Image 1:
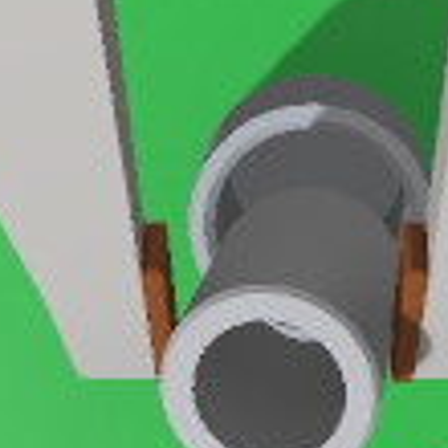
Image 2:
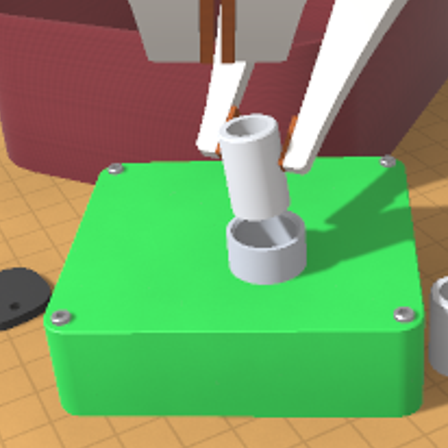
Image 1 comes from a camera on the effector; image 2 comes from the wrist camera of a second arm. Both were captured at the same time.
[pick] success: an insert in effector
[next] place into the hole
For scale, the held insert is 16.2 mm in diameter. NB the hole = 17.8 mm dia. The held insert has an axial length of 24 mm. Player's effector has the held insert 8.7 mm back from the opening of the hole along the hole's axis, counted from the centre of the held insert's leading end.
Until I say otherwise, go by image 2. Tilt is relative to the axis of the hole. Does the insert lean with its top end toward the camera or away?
away
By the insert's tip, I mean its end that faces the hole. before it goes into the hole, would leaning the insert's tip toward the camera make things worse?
yes
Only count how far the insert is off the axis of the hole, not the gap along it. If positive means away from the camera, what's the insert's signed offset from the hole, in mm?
-1.6 mm
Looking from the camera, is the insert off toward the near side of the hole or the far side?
Near side
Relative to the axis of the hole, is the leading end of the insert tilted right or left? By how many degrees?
Right, 5 degrees
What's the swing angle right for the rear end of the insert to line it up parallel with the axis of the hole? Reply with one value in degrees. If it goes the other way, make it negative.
+5
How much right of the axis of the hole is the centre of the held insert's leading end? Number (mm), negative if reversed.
-0.7
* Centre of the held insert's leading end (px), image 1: (310, 279)
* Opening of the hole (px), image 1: (311, 228)
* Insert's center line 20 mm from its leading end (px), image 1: (276, 371)
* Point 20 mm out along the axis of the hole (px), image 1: (306, 308)
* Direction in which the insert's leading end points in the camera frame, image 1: [0.14, -0.48, 0.86]
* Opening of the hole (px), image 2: (265, 228)
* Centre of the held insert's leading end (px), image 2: (261, 205)
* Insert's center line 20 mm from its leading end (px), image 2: (249, 140)
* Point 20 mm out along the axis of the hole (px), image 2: (260, 166)
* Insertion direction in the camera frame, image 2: [0.09, 0.87, 0.49]
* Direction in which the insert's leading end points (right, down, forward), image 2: [0.18, 0.88, 0.44]
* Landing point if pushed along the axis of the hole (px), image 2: (263, 231)
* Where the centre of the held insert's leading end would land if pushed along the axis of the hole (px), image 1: (312, 247)
